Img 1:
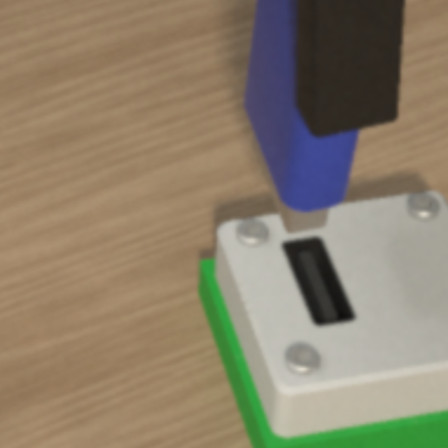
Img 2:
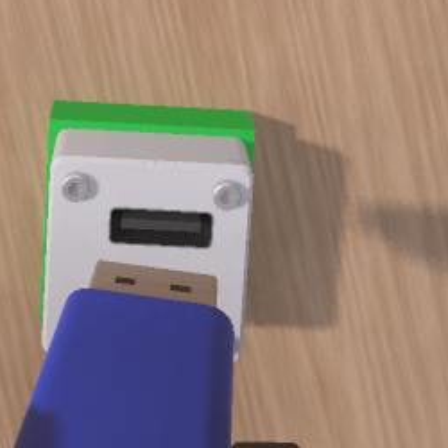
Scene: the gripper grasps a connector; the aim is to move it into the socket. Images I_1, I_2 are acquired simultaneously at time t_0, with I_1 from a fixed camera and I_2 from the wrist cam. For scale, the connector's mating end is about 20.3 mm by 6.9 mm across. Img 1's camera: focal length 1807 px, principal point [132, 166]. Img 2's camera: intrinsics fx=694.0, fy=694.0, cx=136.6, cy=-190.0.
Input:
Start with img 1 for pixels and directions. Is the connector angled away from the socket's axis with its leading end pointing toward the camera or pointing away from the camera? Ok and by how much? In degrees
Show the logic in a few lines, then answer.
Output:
Leading end at [287, 182]
10 mm back along its center line: [294, 143]
If it were straight, that would be at [292, 135]
The difference has a component of 6.3 px toward the camera
At about 4.15 px/mm, that's 6.3 / 4.15 = 1.5 mm
Its back end leans asin(1.5 / 10) = 9° that way, so its leading end points away from the camera
Answer: 9° away
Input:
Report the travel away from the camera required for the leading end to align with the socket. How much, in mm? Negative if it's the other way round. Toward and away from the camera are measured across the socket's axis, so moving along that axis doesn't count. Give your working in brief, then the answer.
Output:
Img 1: leading end at [287, 182], socket at [317, 280]
Img 2: leading end at [155, 286], socket at [160, 227]
Let g be the gap along the axis, d the offset away from img 1's camera, and s the offset to the right in img 1
s ≈ -6.6 mm
In img 1 it looks 15.2 mm out along the axis: 0.7 g + 0.71 d + 0.01 s = 15.2
In img 2 it looks -1.3 mm across the axis (right is positive): 0.89 d - 0.45 s = -1.3
Solving: g = 26.7 mm, d = -4.8 mm
Answer: 4.8
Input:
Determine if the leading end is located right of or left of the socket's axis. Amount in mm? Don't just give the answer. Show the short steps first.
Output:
Leading end at [287, 182], socket at [317, 280]
Gap along the axis ≈ 26.4 mm
Pushed straight in, it lands at [277, 296]
Its miss has a component of 38.3 px left
Scale that way ≈ 5.83 px/mm
Offset = 38.3 / 5.83 = 6.6 mm
Answer: 6.6 mm left
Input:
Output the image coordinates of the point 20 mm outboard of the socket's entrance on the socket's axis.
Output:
[327, 195]
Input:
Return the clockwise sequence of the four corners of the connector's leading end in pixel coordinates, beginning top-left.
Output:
[249, 138], [289, 131], [327, 227], [286, 235]
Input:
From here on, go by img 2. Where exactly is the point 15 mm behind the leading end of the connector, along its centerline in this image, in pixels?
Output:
[141, 360]
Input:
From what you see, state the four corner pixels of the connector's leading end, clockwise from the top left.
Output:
[96, 258], [217, 274], [216, 315], [95, 297]
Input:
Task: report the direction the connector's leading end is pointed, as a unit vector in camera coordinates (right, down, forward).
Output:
[0.16, -0.04, 0.99]
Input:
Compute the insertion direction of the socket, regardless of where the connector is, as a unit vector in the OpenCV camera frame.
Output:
[0.00, -0.06, 1.00]
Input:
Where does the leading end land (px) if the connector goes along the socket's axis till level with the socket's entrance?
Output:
[152, 190]
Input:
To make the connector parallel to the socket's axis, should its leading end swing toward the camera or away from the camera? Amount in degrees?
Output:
1° toward
